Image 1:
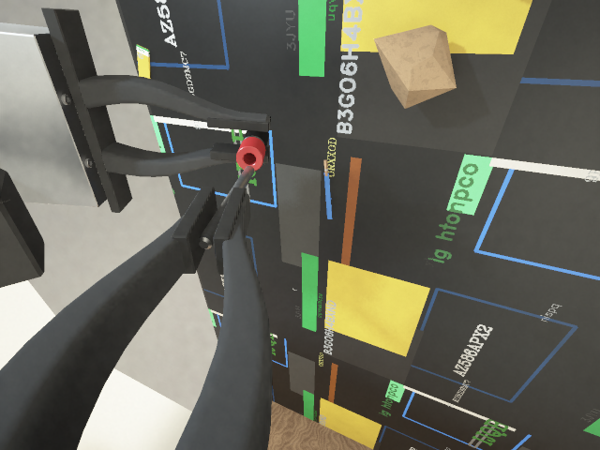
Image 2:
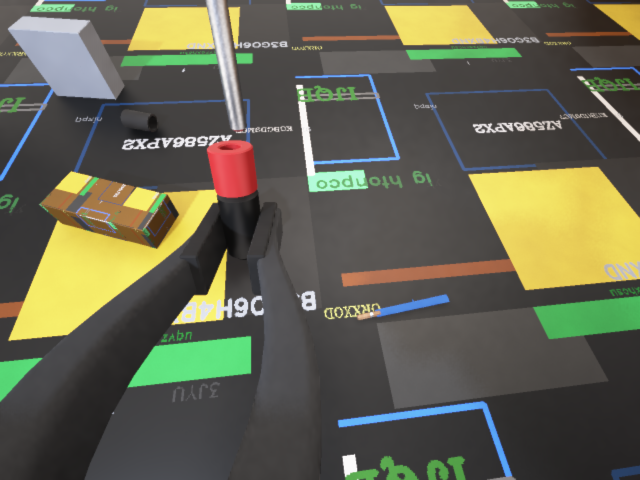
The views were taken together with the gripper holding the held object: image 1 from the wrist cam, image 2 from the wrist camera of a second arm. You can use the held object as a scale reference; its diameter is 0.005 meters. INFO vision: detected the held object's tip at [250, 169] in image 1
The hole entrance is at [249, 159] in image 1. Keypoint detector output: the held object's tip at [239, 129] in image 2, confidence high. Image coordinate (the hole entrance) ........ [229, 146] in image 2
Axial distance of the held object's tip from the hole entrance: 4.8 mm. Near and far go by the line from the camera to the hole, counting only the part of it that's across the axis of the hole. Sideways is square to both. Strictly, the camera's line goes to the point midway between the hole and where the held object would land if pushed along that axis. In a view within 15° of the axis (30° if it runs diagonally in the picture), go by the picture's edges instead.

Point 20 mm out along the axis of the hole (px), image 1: [243, 177]
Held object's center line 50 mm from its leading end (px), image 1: [215, 226]
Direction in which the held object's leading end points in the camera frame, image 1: [0.11, -0.57, 0.82]
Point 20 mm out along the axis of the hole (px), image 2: [218, 73]
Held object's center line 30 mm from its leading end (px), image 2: [217, 5]
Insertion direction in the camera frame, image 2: [0.00, 0.83, 0.56]
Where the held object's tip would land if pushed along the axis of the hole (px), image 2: [241, 145]
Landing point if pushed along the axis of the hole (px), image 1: [251, 165]

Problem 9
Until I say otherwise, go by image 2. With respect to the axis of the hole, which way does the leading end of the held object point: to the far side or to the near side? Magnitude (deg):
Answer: Far side, 7 degrees

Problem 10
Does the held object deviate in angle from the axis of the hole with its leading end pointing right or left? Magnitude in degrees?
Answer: Right, 2 degrees

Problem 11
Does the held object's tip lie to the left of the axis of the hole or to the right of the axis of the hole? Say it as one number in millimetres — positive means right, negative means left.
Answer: 3.5

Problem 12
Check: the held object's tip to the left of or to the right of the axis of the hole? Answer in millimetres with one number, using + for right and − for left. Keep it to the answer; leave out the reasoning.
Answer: 3.5

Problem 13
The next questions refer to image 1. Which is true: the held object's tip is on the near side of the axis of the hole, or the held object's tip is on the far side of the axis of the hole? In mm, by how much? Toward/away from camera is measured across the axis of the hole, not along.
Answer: Far side, 3.0 mm
